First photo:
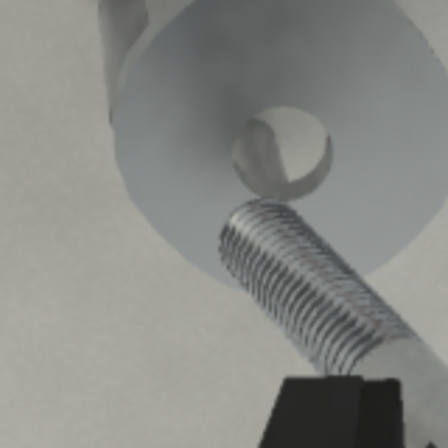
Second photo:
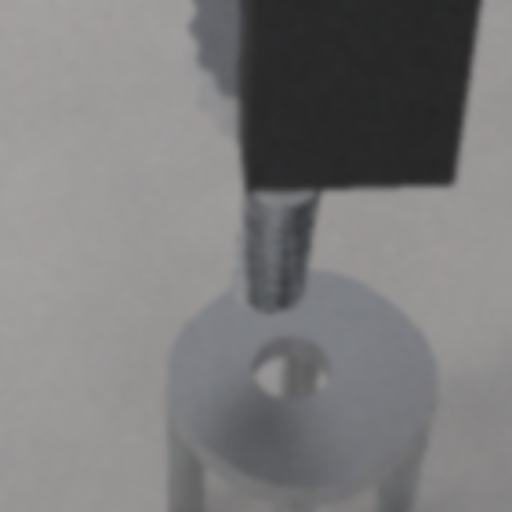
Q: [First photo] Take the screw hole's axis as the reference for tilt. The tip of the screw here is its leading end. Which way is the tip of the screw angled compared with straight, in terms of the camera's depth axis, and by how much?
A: Toward the camera, 3°
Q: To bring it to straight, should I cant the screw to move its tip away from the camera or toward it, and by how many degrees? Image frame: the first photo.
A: Tip away from the camera, 3°
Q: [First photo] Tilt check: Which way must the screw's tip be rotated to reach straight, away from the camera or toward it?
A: The tip must be rotated 3° away from the camera.
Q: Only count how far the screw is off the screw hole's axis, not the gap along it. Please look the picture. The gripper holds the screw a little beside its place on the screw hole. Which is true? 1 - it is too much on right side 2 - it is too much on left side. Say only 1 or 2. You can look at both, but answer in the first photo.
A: 2
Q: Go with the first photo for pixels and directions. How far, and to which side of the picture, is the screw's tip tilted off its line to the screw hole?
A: 15° to the left
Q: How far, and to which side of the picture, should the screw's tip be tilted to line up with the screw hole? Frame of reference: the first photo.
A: 15° to the right
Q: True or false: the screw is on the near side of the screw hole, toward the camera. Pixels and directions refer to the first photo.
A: False
